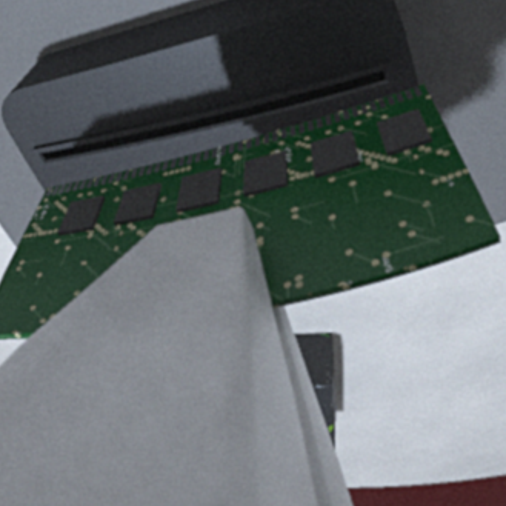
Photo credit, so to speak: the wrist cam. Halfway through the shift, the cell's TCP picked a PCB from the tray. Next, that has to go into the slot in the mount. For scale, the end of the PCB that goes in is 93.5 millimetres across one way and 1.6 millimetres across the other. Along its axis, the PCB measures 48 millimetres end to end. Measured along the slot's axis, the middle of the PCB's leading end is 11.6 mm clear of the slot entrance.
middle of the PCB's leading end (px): [222, 148]
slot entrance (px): [196, 126]
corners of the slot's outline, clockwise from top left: [44, 153], [377, 74], [380, 83], [49, 160]
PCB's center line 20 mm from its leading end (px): [215, 206]
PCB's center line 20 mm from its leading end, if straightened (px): [208, 208]
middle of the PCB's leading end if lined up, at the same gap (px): [187, 154]
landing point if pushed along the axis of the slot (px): [228, 120]
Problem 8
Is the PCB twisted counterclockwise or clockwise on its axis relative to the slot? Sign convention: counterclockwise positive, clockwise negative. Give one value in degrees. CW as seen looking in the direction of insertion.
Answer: 0
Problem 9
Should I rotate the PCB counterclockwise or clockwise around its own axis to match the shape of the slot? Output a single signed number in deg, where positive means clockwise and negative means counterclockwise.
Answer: 0
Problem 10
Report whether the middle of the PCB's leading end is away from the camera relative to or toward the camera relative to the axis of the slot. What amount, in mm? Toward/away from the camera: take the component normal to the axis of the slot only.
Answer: toward, 4 mm
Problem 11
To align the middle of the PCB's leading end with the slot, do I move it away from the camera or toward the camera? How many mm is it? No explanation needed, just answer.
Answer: away, 4 mm
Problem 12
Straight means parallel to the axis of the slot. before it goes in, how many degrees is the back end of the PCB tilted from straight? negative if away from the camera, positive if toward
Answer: +3°
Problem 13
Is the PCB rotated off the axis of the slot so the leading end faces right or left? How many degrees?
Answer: left, 4°
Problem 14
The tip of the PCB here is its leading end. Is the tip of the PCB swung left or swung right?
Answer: It's swung left.
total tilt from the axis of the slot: 4°
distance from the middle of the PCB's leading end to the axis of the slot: 8 mm
